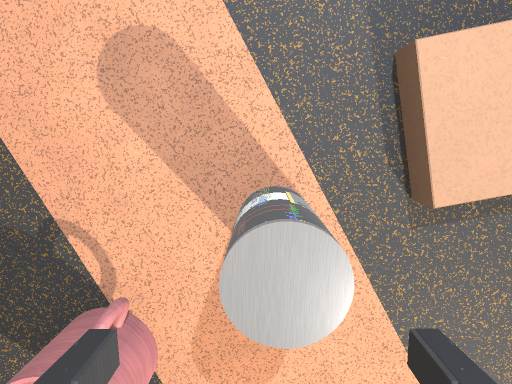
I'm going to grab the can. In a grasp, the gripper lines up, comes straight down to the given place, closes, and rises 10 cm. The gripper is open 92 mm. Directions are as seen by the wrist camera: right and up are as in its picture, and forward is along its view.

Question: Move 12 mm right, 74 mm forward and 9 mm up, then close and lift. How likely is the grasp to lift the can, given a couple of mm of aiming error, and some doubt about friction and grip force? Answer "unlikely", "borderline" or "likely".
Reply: likely

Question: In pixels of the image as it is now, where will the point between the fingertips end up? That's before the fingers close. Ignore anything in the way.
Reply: (280, 265)

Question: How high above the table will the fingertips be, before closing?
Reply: 101 mm

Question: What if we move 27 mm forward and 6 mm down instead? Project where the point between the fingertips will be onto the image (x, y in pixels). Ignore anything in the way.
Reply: (260, 328)

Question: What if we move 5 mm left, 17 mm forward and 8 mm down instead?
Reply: (246, 344)
